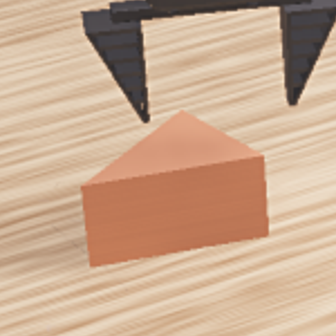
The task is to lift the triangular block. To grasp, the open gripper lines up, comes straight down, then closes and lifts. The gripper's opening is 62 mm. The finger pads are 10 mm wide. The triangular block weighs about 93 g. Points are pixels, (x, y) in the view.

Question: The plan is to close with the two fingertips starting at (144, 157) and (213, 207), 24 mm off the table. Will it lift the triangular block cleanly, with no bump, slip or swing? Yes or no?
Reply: Yes
